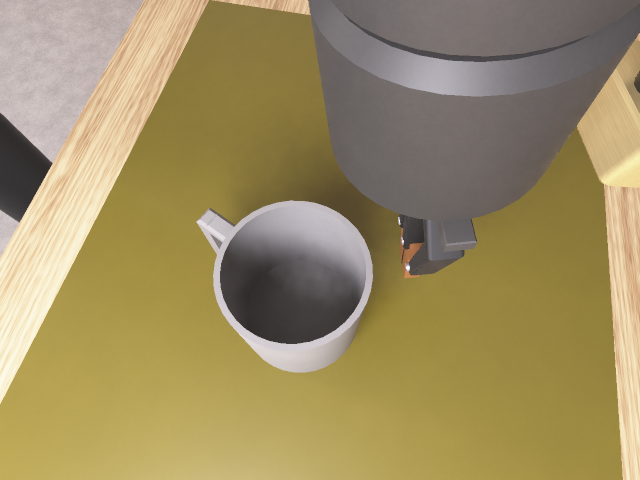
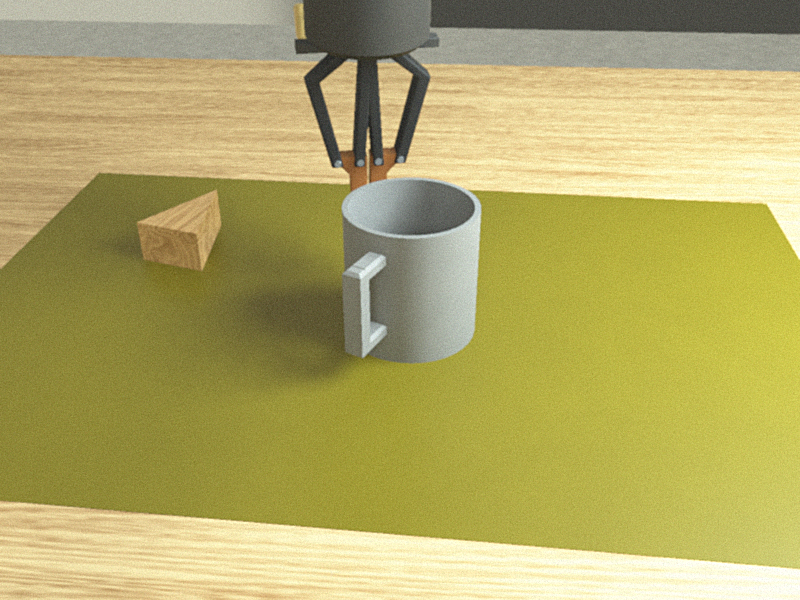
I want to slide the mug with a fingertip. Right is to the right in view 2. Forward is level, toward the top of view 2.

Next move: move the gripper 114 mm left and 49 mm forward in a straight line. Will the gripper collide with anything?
No
